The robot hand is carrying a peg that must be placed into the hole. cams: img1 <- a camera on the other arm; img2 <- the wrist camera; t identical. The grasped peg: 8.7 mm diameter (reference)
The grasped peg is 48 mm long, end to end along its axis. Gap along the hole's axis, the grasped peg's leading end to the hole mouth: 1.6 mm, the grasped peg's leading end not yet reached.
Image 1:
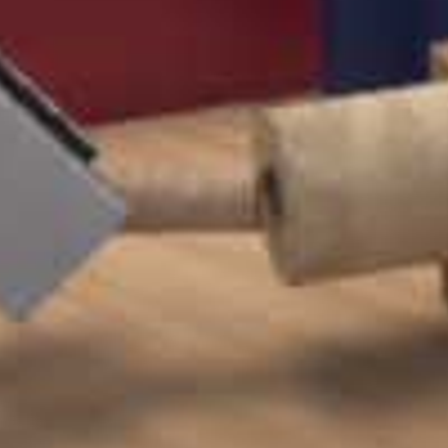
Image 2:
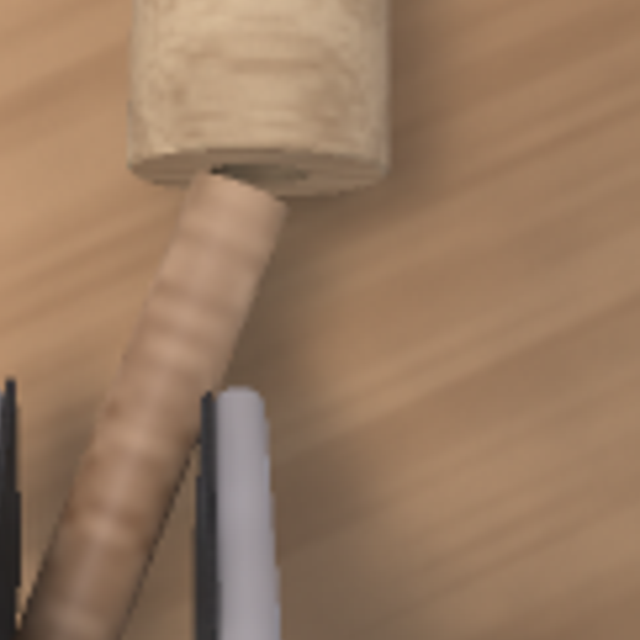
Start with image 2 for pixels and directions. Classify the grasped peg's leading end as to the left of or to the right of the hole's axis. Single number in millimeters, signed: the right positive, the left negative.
-1.3
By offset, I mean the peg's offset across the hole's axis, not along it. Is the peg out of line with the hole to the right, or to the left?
left
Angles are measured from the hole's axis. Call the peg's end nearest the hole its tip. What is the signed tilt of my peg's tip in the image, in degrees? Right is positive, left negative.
20°
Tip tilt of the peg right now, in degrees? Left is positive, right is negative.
-20°
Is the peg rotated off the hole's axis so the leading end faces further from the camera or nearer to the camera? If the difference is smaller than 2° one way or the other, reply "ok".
ok
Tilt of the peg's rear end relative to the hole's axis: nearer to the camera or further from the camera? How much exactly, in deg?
Nearer, 1°
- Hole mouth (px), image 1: [274, 199]
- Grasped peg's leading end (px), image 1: [259, 197]
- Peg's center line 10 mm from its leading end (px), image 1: [181, 199]
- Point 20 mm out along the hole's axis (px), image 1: [121, 223]
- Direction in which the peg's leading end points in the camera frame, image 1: [0.98, -0.04, -0.18]
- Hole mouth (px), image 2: [257, 173]
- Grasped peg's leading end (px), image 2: [241, 191]
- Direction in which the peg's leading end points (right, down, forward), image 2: [0.36, -0.93, 0.08]
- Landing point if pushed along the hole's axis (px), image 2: [242, 173]
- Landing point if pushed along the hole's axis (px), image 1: [271, 196]
